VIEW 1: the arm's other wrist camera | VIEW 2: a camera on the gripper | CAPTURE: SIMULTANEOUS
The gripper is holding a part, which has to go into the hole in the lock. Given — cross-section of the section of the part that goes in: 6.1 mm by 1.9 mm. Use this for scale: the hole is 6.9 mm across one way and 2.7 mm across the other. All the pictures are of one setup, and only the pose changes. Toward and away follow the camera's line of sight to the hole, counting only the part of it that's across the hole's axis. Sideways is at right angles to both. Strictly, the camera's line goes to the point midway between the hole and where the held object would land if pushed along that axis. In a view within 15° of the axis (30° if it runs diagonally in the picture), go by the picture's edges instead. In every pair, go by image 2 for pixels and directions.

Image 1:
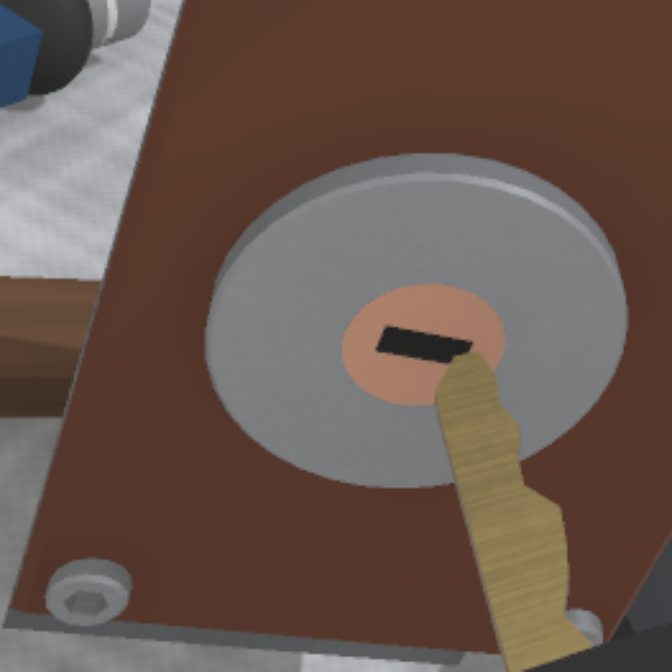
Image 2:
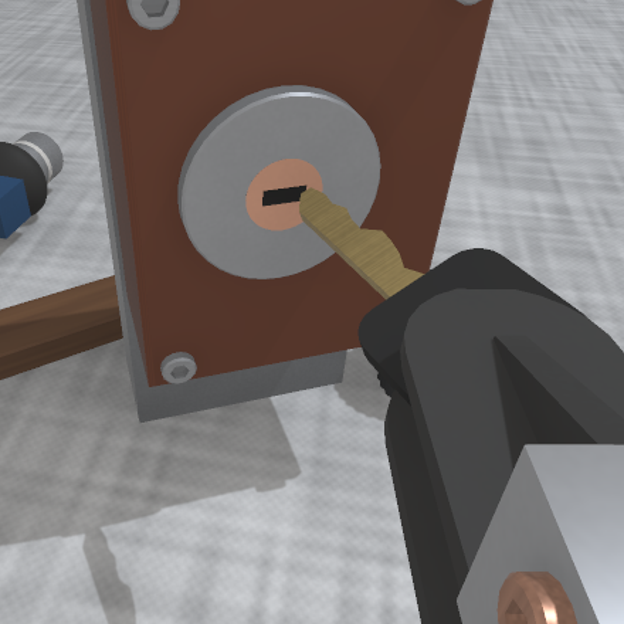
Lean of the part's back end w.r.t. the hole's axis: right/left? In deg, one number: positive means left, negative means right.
-9
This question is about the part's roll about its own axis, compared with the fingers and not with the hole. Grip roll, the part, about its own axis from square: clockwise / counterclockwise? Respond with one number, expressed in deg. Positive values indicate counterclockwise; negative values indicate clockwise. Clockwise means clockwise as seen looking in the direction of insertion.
22
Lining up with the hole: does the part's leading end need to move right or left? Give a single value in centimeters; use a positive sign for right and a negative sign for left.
-0.3
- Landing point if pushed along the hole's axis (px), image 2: [304, 191]
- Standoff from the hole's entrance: 0.1 cm

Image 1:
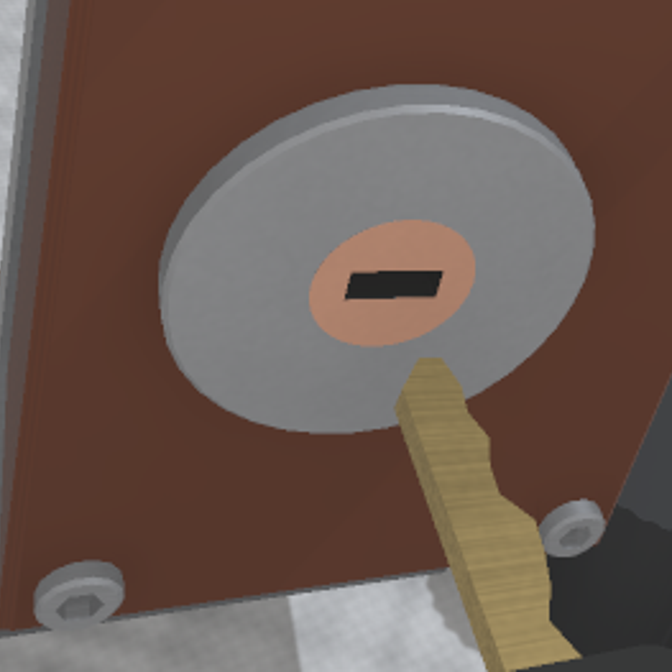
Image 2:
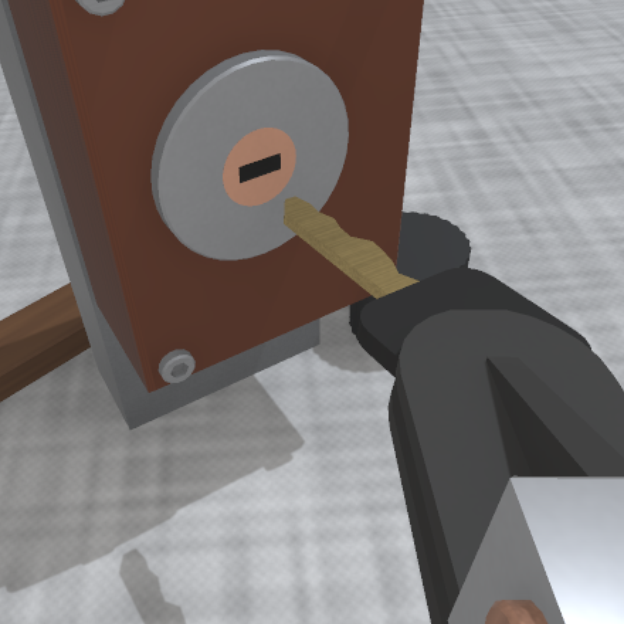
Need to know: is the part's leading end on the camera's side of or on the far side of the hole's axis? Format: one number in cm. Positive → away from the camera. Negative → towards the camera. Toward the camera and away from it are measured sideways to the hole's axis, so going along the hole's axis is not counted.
0.6
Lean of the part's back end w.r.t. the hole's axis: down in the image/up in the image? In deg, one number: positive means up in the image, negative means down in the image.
2
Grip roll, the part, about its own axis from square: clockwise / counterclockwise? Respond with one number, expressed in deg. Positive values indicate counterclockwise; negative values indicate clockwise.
0
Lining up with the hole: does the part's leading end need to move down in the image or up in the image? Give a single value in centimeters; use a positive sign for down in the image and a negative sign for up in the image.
-0.1
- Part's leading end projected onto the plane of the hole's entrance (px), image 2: [279, 194]
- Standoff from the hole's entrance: 0.3 cm

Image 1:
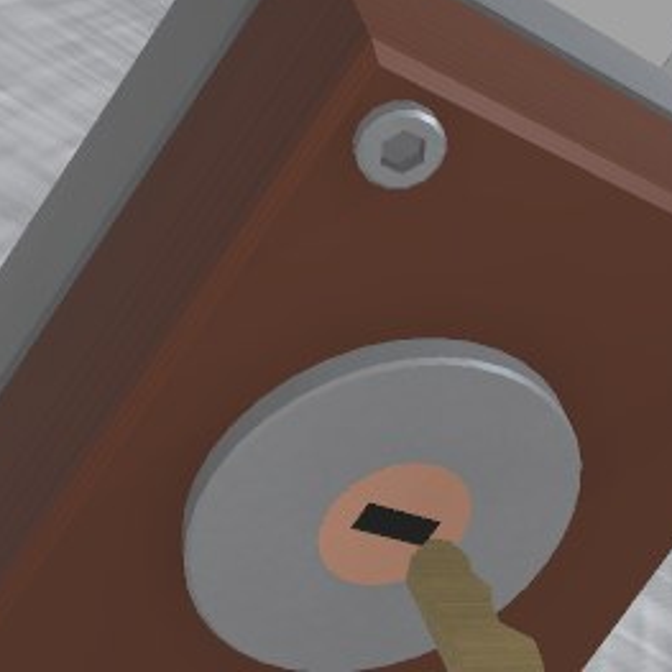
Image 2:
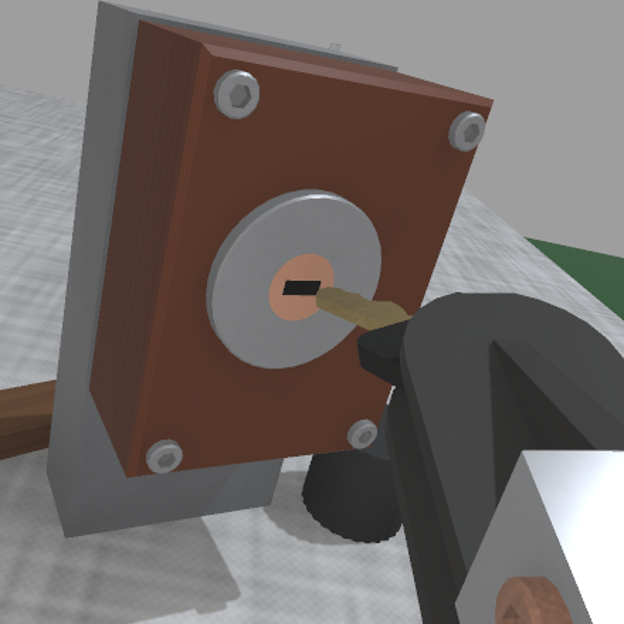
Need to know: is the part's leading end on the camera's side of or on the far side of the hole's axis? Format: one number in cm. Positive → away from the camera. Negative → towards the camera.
0.3
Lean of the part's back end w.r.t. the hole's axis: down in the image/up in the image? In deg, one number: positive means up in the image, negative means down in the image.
9
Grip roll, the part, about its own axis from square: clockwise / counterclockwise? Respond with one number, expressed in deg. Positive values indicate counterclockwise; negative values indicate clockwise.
1
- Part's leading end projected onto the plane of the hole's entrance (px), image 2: [319, 288]
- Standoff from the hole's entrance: 0.2 cm

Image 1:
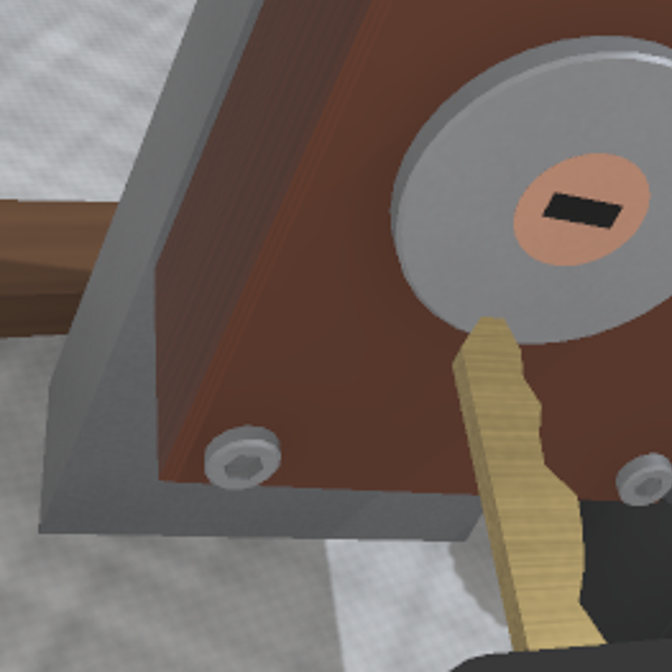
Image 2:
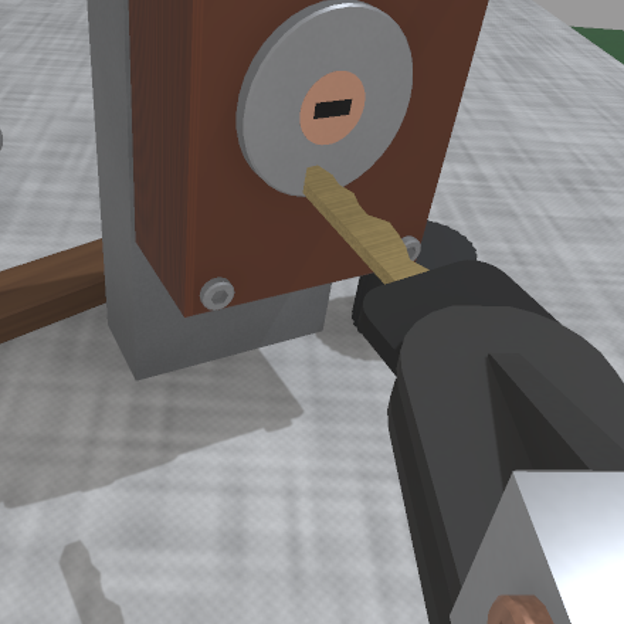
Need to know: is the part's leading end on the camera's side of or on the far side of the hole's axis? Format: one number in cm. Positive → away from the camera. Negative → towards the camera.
-0.6
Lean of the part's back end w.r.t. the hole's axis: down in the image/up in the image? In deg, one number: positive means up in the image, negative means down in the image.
-5
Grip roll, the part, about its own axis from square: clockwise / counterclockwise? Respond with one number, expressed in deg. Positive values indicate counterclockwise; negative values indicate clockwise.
0
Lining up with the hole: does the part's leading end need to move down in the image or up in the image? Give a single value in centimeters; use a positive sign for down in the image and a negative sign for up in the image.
-0.9
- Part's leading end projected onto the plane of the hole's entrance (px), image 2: [274, 140]
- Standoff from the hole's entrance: 1.1 cm
